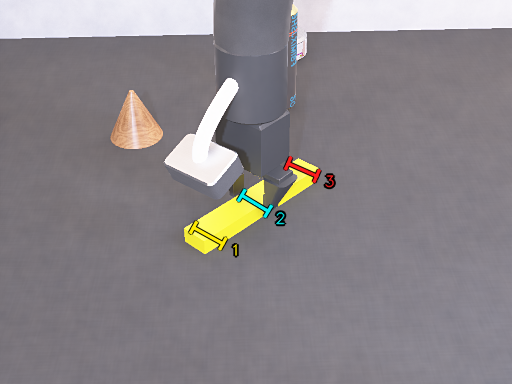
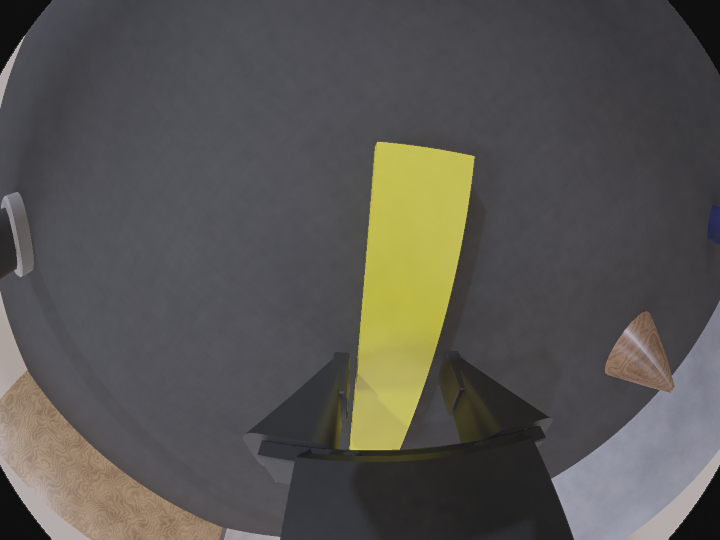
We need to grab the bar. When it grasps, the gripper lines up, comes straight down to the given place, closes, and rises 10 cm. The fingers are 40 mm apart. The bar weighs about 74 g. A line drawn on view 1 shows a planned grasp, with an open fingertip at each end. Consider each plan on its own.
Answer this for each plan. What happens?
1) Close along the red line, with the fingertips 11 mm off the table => It's held firmly, and lifts cleanly.
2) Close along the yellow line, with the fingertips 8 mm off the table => It's held firmly, and lifts cleanly.
